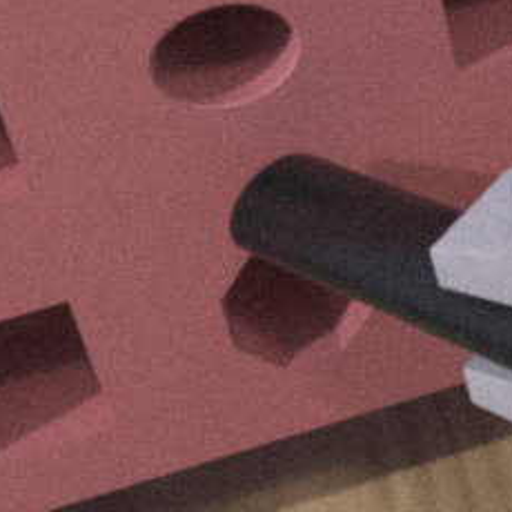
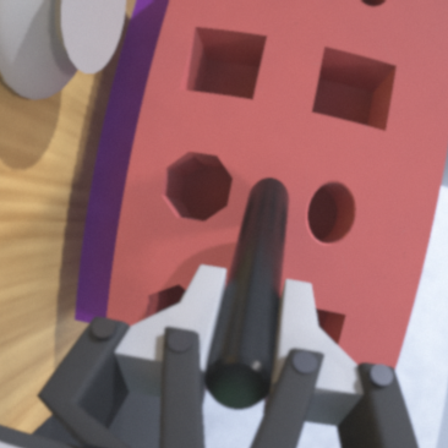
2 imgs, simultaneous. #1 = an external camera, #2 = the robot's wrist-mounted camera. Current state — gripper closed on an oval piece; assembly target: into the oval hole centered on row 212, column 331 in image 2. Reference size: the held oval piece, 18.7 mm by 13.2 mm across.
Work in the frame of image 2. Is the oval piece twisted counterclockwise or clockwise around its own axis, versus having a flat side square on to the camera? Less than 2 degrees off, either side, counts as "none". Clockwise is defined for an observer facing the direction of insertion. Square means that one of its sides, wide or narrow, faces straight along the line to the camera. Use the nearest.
none
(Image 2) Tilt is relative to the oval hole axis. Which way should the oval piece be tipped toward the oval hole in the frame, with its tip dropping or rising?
dropping
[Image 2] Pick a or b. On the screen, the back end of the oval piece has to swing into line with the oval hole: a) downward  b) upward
b
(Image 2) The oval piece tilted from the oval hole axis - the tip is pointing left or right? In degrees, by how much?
Right, 5 degrees
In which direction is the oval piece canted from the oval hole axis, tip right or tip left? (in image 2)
Right
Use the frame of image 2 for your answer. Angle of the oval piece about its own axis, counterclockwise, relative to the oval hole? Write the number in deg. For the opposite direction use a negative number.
2
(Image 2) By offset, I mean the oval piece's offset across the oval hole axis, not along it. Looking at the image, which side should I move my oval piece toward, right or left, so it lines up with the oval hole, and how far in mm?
Right, 21.1 mm
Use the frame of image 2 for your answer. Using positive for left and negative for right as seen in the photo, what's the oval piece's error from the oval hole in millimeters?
+21.1 mm
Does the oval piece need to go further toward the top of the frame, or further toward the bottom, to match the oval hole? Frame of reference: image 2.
Further toward the bottom
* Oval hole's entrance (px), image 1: x=225, y=56
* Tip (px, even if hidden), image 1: x=274, y=200
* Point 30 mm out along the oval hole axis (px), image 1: x=244, y=158
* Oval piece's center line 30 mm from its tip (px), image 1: x=415, y=257
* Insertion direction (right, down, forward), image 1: [-0.23, -0.39, 0.89]
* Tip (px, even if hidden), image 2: x=268, y=202
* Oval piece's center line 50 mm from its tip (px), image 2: x=248, y=316
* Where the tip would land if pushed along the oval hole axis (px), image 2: x=268, y=203
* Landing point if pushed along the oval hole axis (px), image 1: x=269, y=174
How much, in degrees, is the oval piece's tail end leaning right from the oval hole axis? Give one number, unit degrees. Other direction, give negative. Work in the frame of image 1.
34
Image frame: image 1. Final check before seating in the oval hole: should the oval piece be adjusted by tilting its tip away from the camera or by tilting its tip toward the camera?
It should be adjusted by tilting its tip 4° toward the camera.
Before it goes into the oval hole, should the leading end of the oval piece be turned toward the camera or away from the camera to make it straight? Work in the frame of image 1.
toward
